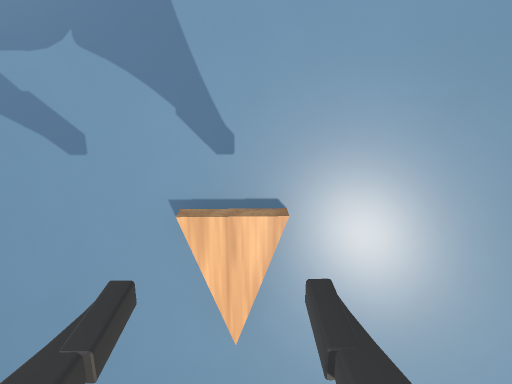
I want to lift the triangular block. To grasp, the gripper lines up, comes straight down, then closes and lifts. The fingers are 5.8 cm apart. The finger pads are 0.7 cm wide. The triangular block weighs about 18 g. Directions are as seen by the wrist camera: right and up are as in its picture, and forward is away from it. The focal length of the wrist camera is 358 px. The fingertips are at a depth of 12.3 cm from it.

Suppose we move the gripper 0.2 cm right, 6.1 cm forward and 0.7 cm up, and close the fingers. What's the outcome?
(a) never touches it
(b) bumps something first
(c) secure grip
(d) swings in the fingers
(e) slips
a

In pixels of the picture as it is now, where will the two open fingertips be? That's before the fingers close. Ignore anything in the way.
(179, 245) and (292, 244)

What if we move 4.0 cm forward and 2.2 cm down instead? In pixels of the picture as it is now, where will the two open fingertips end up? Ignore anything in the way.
(165, 316) and (293, 315)

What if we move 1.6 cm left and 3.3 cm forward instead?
(124, 271) and (257, 270)

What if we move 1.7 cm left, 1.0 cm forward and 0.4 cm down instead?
(97, 295) and (254, 294)

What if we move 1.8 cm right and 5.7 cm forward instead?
(210, 260) and (325, 259)
